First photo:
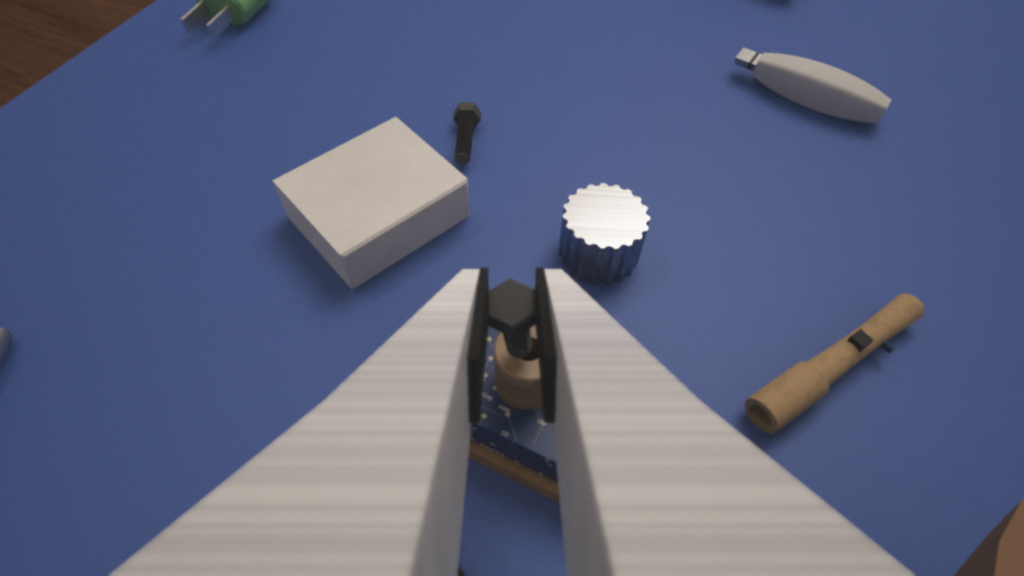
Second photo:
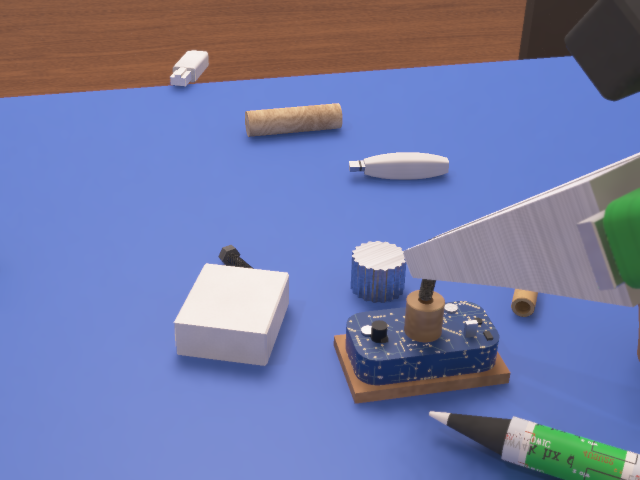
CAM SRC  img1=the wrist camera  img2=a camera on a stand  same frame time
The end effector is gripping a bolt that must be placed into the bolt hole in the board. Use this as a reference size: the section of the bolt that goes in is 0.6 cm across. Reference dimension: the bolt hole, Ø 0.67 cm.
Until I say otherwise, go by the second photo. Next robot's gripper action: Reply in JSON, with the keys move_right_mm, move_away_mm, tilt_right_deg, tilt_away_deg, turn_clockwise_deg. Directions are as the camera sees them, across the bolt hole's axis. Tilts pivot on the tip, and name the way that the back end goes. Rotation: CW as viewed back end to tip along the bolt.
{"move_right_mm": 0.4, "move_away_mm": 2.8, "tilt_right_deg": -5, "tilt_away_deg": 12, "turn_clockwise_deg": 0}
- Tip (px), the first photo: [519, 346]
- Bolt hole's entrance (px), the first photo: [528, 348]
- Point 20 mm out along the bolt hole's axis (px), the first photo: [532, 301]
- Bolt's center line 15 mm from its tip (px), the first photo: [515, 324]
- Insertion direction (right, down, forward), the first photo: [-0.02, 0.57, 0.82]
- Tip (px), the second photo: [425, 296]
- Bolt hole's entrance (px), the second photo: [425, 299]
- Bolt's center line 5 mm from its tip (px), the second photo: [427, 287]
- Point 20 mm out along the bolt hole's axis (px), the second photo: [429, 260]
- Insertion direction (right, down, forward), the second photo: [-0.02, 0.85, 0.53]
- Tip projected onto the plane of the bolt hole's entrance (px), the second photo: [424, 303]
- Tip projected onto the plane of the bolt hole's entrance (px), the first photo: [518, 354]
